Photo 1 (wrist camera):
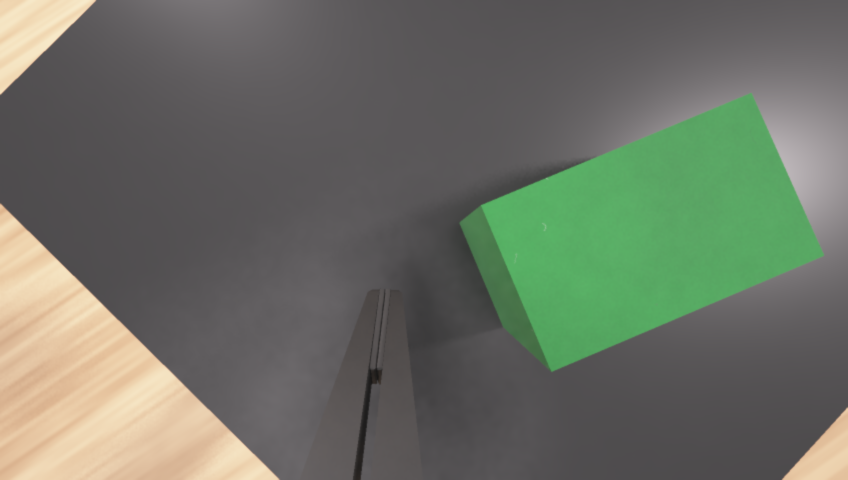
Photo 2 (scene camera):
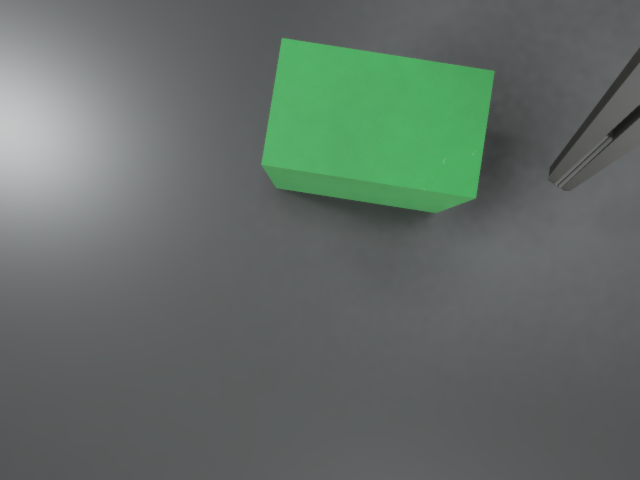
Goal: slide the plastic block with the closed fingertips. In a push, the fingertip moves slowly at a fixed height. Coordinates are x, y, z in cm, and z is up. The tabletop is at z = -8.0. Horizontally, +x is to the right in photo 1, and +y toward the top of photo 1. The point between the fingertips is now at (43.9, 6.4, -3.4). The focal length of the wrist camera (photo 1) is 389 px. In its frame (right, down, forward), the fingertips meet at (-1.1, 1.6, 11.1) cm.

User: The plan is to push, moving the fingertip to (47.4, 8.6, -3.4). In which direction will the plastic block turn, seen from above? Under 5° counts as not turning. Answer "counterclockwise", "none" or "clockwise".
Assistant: clockwise

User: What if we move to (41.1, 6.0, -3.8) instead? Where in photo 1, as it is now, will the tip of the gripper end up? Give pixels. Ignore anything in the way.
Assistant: (292, 306)

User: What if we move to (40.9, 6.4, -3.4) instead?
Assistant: (279, 296)

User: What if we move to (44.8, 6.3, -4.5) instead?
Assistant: (418, 293)

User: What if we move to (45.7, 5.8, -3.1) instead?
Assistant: (451, 317)

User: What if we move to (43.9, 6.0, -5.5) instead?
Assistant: (391, 301)

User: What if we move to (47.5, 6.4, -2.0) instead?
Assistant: (523, 302)

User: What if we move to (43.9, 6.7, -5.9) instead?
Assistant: (392, 278)

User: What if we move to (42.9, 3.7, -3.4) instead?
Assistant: (350, 389)
